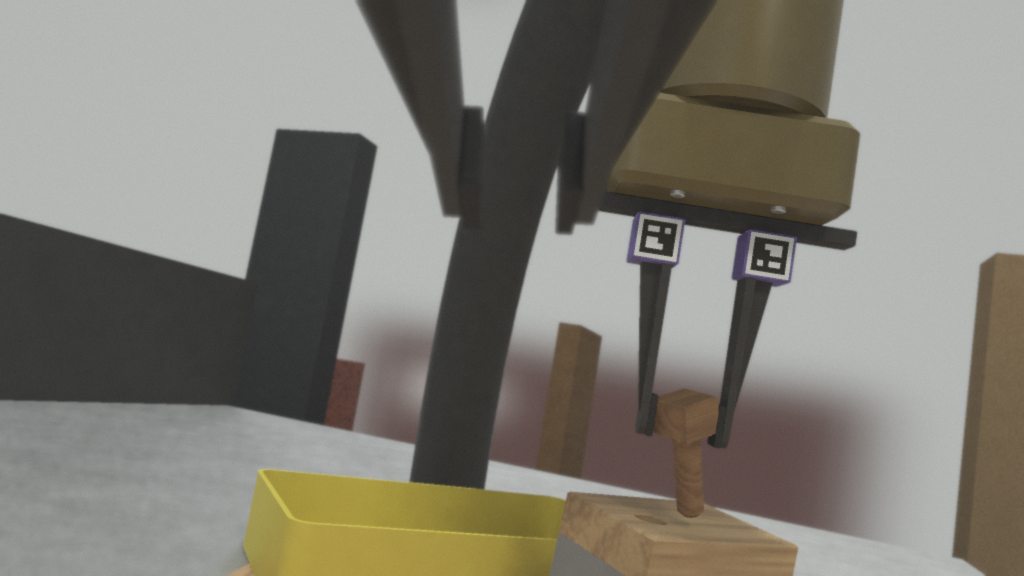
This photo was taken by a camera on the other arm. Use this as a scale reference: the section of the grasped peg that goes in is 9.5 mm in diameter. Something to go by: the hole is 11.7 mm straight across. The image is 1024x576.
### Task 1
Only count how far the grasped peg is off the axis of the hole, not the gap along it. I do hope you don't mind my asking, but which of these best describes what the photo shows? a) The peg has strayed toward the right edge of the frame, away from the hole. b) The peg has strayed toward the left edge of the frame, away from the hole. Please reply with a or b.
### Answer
a
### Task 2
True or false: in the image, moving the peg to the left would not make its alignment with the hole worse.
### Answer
True
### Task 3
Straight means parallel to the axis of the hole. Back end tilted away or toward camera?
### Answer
toward
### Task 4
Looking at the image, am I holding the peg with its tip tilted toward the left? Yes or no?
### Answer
No
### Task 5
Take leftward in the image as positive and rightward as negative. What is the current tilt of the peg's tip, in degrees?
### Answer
-13°
